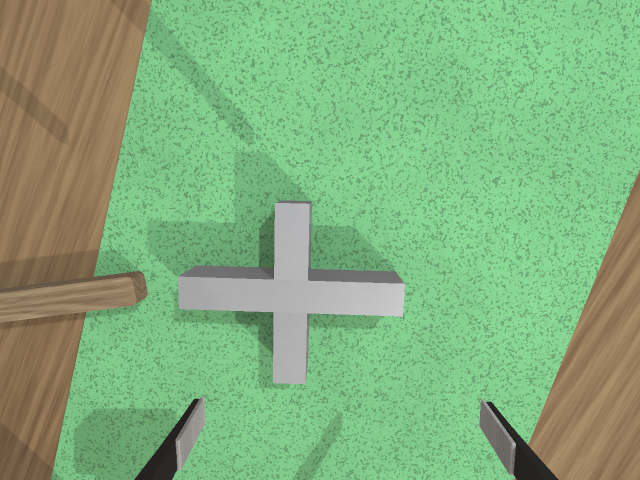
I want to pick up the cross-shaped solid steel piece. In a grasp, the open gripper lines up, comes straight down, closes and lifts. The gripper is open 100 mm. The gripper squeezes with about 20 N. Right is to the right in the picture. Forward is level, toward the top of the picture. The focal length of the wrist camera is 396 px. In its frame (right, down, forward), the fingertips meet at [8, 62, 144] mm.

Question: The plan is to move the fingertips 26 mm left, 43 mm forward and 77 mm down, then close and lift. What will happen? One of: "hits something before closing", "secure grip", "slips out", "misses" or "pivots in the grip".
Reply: misses

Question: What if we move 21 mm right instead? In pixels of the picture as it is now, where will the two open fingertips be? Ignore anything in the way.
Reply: [261, 410] and [537, 413]

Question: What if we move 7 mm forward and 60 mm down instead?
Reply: [240, 331] and [436, 332]

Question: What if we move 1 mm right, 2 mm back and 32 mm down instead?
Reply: [228, 373] and [453, 375]

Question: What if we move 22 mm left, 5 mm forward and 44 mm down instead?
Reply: [186, 346] and [397, 347]

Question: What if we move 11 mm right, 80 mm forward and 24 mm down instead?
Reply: [243, 189] and [498, 189]
